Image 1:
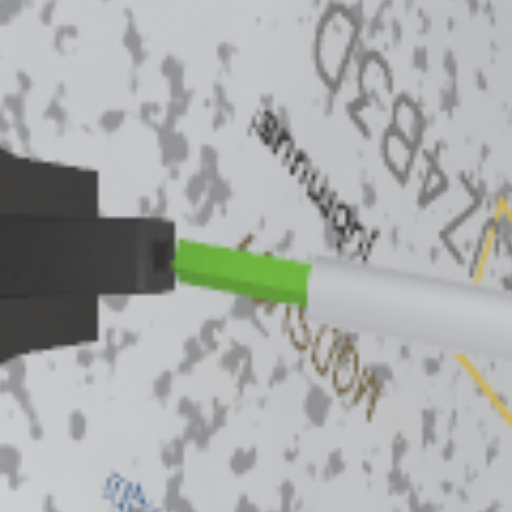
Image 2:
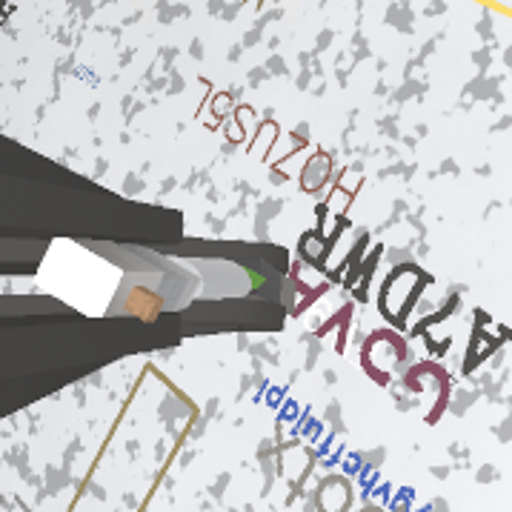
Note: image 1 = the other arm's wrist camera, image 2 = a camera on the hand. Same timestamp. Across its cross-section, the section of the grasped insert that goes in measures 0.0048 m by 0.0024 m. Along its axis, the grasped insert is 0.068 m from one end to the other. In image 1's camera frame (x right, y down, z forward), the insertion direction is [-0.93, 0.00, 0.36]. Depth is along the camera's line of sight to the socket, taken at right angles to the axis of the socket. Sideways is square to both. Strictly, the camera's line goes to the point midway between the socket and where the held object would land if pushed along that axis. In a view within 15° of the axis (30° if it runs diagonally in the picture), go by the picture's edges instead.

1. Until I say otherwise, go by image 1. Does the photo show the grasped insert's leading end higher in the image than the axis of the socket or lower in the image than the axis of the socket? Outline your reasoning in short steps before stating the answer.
Leading end at x=179, y=263, socket at x=160, y=255
Gap along the axis ≈ 0.5 mm
Pushed straight in, it lands at x=174, y=263
Its miss has a component of 7.0 px toward the bottom of the picture
Scale that way ≈ 11.27 px/mm
Offset = 7.0 / 11.27 = 0.6 mm
Final answer: Lower
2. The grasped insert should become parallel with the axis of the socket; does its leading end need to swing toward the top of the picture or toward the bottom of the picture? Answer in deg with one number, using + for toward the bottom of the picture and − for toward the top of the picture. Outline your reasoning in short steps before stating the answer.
Leading end at x=179, y=263
20 mm back along its center line: x=395, y=305
If it were straight, that would be at x=398, y=263
The difference has a component of 41.9 px toward the bottom of the picture
At about 11.6 px/mm, that's 41.9 / 11.6 = 3.6 mm
Its tail end leans asin(3.6 / 20) = 10° that way, so its leading end points toward the top of the picture
Final answer: 10
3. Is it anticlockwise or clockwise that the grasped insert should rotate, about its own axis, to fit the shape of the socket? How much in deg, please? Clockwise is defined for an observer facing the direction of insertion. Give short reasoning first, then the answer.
Across its leading end, its midline runs from x=175, y=274 to x=183, y=251
Matched to the socket, that would run from x=176, y=276 to x=181, y=249
So it's rolled about 28° clockwise
Final answer: 28° anticlockwise
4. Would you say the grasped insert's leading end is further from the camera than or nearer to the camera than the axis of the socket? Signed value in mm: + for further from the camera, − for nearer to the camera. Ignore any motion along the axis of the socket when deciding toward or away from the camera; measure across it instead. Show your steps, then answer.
Image 1: leading end at x=179, y=263, socket at x=160, y=255
Image 2: leading end at x=252, y=278, socket at x=234, y=275
Let g be the gap along the axis, d the offset away from image 1's camera, and s the offset downward in image 1
s ≈ 0.6 mm
In image 1 it looks 1.7 mm out along the axis: 0.94 g + 0.34 d = 1.7
In image 2 it looks -3.1 mm out along the axis: 0.38 g - 0.82 d - 0.42 s = -3.1
Solving: g = 0.5 mm, d = 3.7 mm
Final answer: 3.7
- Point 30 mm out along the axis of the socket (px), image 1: x=502, y=255
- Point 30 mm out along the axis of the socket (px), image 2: x=169, y=238
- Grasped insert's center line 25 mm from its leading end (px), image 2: x=203, y=277
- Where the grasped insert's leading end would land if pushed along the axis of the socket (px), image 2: x=253, y=278
